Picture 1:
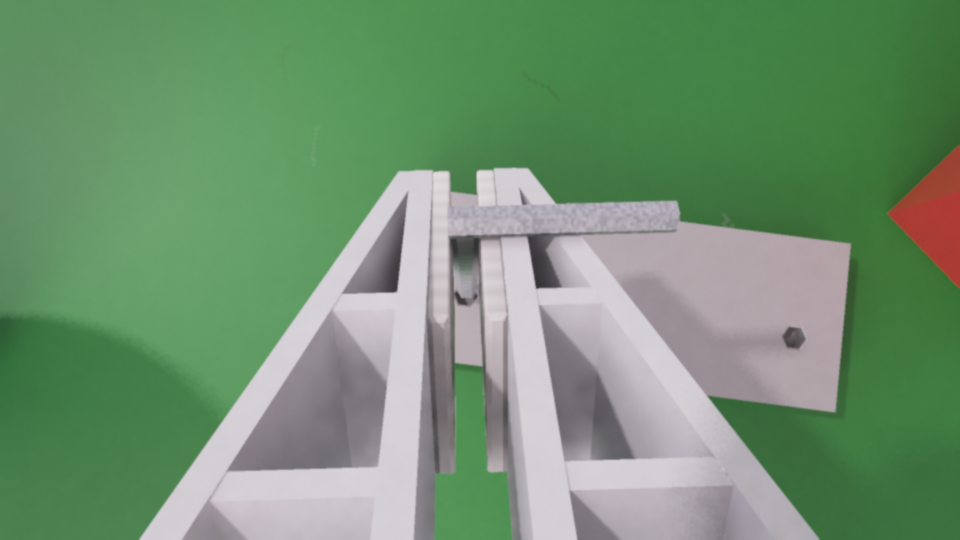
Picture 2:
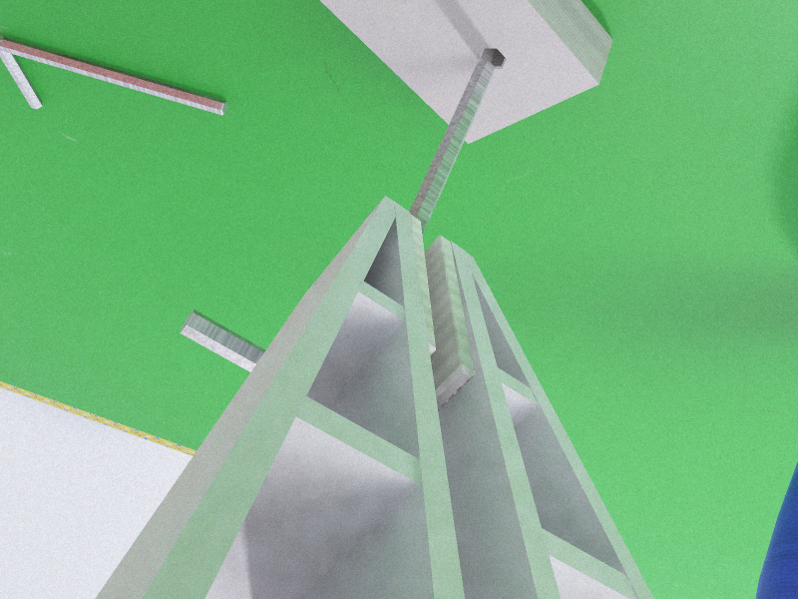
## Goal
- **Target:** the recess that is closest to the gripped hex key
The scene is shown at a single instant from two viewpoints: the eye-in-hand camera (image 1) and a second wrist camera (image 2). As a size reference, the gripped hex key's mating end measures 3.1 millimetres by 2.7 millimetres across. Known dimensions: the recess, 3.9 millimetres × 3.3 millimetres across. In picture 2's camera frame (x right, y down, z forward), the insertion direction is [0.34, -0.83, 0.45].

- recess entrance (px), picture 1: (466, 294)
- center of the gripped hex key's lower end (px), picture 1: (466, 289)
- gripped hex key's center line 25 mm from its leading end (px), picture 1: (466, 268)
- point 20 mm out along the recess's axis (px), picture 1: (465, 287)
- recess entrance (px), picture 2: (492, 58)
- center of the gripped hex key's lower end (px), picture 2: (486, 67)
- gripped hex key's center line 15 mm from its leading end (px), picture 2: (452, 142)
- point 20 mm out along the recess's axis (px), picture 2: (450, 158)
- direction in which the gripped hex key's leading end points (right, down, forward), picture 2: [0.37, -0.84, 0.40]
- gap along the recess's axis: 1.3 mm
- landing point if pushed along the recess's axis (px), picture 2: (488, 60)
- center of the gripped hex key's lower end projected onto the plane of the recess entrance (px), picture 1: (466, 290)

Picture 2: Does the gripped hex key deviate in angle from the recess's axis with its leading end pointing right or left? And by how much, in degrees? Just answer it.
1 deg right

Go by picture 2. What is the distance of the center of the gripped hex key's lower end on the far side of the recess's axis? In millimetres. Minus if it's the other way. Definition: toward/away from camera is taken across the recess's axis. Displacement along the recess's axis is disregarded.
0.6

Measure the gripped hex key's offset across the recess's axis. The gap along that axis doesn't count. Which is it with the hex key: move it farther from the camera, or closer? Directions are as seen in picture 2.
Move it closer to the camera, 0.6 mm.

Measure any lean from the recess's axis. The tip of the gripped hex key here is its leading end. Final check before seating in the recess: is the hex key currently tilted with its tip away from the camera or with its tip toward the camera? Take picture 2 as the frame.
It is tilted with its tip 3° toward the camera.

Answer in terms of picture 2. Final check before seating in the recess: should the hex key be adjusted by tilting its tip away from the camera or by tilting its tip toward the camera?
It should be adjusted by tilting its tip 3° away from the camera.

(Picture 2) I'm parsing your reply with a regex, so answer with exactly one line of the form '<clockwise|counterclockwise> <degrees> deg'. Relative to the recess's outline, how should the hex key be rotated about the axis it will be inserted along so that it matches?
clockwise 9 deg

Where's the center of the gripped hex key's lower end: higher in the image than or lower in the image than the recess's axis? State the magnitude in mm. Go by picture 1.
0.7 mm higher

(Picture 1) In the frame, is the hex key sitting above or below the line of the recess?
Above

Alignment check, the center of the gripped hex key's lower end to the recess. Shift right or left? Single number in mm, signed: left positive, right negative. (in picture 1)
0.1
